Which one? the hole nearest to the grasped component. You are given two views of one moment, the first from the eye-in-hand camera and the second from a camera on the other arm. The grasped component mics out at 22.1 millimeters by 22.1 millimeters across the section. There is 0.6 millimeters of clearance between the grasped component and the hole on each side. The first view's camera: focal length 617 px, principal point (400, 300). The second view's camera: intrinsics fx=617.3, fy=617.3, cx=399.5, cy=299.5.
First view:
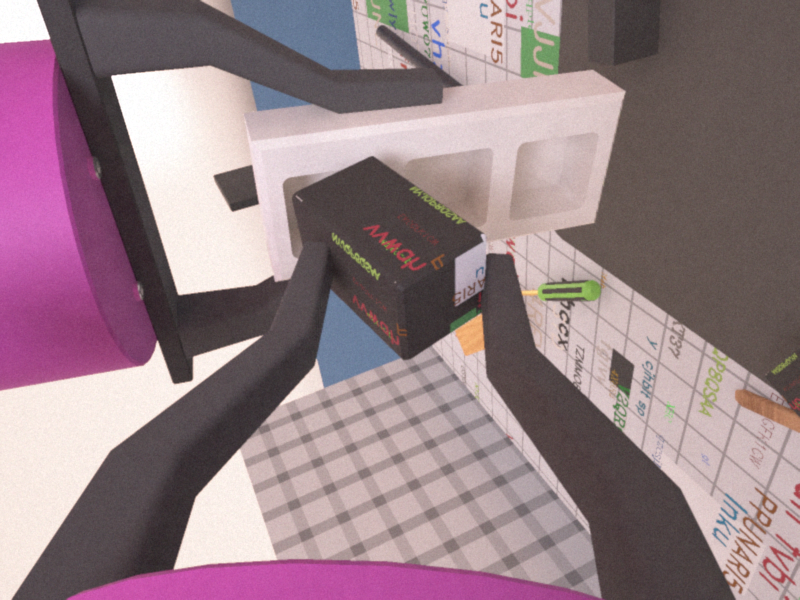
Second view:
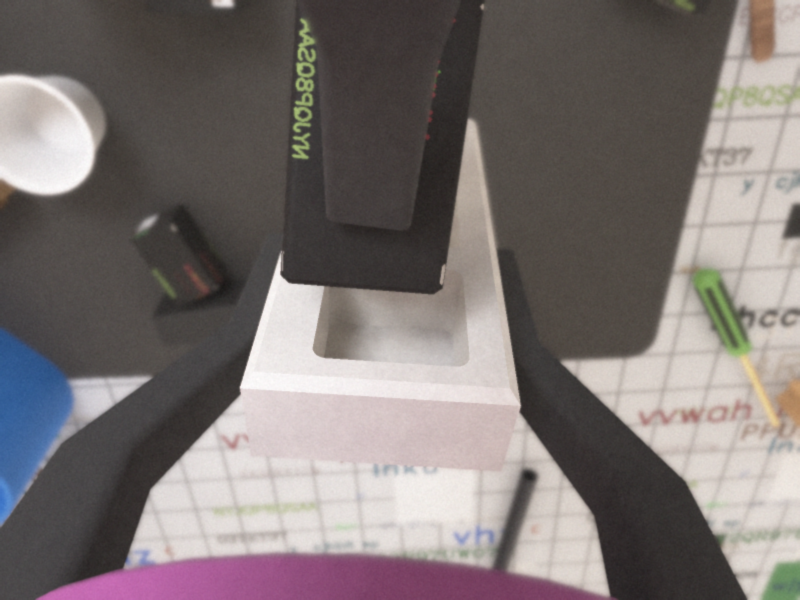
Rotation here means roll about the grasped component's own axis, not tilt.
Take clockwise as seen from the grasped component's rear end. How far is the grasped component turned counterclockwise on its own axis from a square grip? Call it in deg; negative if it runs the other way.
8
